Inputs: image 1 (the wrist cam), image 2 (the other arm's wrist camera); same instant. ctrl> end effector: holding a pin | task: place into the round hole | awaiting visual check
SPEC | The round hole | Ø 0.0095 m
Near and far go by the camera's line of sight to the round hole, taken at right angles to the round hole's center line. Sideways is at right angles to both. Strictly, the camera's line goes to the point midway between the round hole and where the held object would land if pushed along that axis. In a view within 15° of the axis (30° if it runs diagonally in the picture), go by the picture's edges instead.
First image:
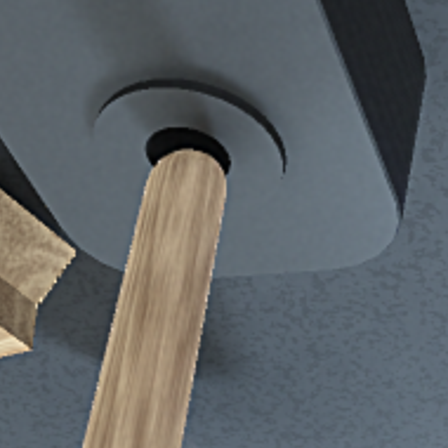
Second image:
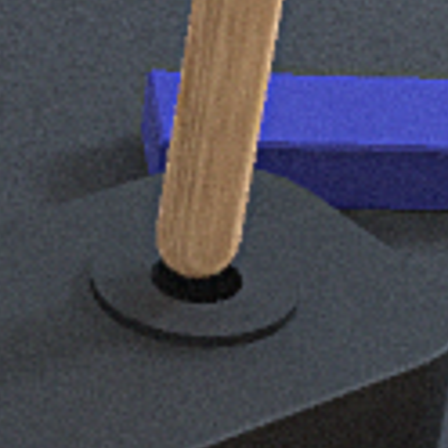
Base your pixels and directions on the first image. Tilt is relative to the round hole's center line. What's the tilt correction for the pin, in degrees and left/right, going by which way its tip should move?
7° right
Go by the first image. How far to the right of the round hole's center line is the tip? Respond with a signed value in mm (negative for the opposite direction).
1
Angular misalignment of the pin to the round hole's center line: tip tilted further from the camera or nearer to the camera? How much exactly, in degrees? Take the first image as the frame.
Nearer, 4°
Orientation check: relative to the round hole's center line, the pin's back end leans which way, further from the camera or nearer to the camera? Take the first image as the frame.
Further
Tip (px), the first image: [193, 157]
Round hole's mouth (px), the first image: [188, 156]
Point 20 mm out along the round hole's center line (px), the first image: [128, 313]
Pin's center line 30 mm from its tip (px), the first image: [135, 430]
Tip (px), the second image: [191, 272]
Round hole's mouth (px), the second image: [196, 278]
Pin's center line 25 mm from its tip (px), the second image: [232, 33]
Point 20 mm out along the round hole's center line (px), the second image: [217, 98]
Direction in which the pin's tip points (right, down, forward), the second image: [-0.13, 0.81, 0.57]
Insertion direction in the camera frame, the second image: [-0.06, 0.74, 0.67]
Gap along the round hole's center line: 0 mm
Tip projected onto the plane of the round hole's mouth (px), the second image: [191, 275]
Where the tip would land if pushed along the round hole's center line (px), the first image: [193, 155]
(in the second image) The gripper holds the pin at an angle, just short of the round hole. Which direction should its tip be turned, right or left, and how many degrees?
Right, 3 degrees
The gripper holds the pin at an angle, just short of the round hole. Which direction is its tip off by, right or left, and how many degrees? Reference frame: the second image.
Left, 3 degrees
